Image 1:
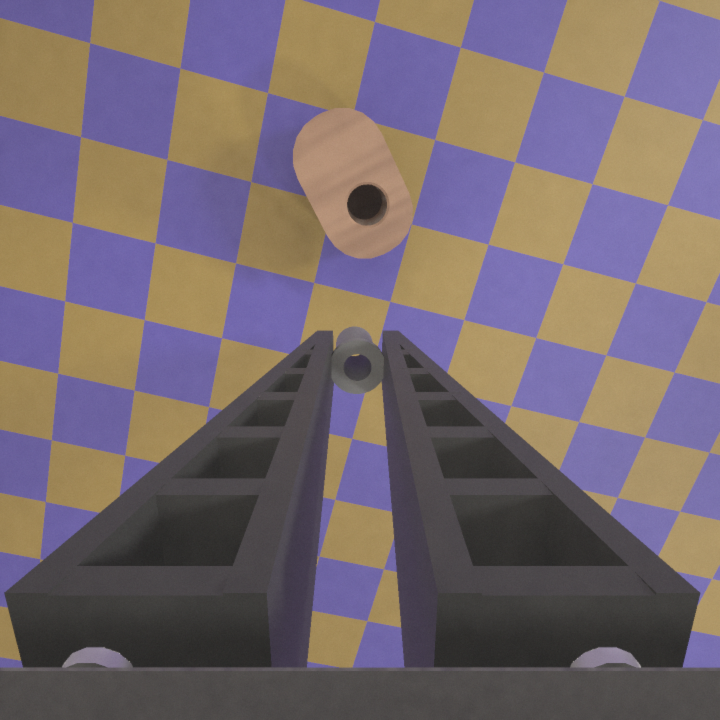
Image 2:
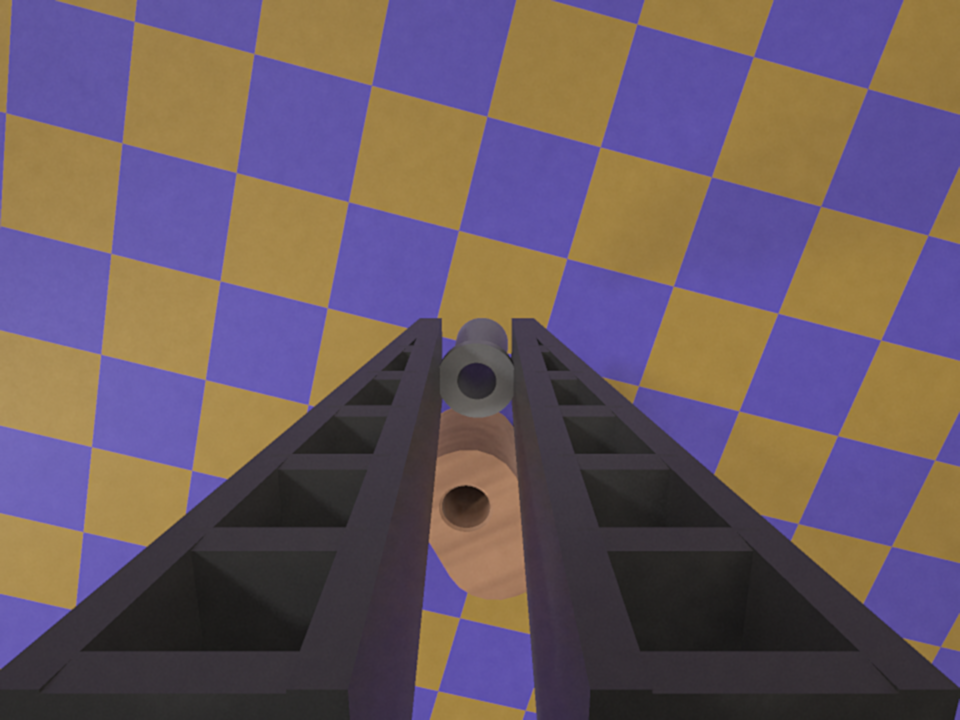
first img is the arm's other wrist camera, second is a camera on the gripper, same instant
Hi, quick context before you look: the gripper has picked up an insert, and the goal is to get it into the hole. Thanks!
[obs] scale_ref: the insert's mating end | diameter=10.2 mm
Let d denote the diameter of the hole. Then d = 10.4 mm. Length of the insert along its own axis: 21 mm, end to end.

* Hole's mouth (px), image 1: (367, 205)
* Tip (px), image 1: (354, 344)
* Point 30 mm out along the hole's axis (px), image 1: (372, 212)
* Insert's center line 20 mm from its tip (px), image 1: (357, 366)
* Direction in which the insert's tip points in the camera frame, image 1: [-0.05, -0.30, 0.95]
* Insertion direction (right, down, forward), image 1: [-0.02, -0.31, 0.95]
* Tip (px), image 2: (482, 342)
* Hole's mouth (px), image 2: (465, 508)
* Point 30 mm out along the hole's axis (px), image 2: (459, 594)
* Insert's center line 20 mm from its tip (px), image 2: (477, 379)
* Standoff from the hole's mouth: 0.3 mm
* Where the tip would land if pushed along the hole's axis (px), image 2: (482, 342)
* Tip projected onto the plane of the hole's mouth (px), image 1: (354, 343)

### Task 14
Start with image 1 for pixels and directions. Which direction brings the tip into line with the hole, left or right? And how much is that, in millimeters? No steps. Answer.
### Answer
Right, 3.4 mm

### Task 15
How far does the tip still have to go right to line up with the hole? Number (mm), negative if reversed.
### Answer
3.4

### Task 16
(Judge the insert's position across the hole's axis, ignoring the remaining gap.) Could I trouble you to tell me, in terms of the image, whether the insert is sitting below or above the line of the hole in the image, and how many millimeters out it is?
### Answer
Below, 37.3 mm

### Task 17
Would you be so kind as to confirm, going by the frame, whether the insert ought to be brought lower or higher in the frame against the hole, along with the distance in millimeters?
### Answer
Higher, 37.3 mm

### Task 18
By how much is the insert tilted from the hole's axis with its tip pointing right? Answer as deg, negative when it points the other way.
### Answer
-1

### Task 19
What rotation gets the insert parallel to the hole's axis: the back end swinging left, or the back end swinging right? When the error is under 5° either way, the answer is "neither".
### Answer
neither

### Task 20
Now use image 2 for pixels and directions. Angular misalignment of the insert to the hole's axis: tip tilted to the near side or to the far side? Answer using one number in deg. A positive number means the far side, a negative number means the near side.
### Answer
-1

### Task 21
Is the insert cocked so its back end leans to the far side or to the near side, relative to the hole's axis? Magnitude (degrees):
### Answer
Far side, 1°

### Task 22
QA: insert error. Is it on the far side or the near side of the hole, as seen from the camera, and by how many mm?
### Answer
Near side, 37.4 mm

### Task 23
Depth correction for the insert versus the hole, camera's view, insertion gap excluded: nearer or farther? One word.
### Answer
farther
